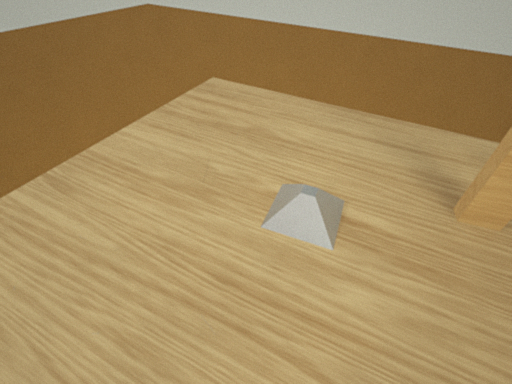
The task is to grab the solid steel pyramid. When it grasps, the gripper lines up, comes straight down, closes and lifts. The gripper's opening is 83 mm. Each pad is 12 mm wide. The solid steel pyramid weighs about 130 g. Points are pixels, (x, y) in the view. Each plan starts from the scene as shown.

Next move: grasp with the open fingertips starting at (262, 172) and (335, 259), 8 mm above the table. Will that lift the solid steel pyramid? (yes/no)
no

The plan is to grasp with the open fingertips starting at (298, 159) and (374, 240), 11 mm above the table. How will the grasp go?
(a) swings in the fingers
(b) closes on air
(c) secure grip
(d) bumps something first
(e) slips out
e

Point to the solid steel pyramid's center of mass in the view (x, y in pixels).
(306, 206)
